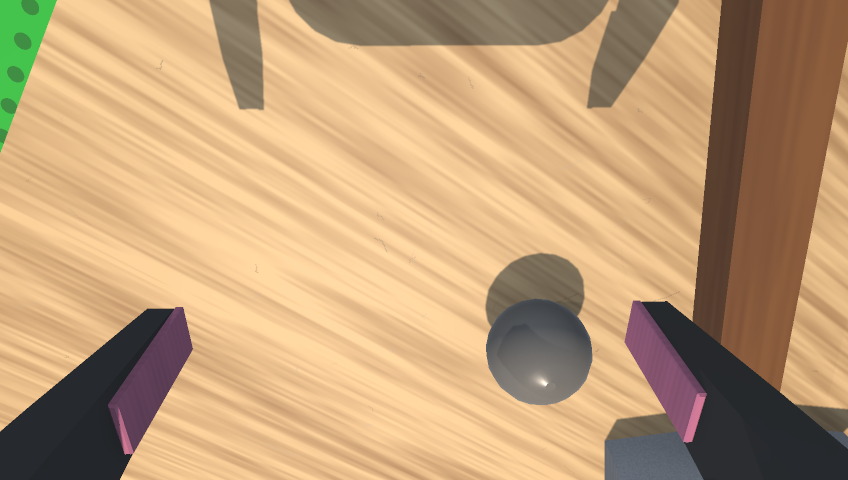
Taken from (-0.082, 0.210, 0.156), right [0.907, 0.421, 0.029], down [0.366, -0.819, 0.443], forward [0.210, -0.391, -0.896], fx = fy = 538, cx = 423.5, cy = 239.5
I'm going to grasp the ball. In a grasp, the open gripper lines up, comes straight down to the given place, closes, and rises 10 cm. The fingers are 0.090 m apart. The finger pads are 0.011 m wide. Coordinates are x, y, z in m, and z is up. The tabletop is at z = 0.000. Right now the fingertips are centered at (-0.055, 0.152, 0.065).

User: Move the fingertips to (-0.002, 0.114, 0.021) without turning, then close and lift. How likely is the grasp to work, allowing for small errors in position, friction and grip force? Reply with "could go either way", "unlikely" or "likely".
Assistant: could go either way

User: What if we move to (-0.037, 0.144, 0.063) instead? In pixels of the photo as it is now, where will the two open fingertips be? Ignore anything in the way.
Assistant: (264, 377) and (669, 370)

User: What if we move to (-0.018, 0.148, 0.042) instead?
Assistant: (359, 336) and (703, 331)

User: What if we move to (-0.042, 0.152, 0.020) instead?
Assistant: (292, 249) and (607, 245)

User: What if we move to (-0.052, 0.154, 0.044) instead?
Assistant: (232, 272) and (608, 268)

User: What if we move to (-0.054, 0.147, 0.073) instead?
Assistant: (170, 372) and (629, 364)

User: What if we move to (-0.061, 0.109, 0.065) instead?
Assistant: (116, 459) and (503, 451)

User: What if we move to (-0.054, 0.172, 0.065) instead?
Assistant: (220, 249) and (691, 243)
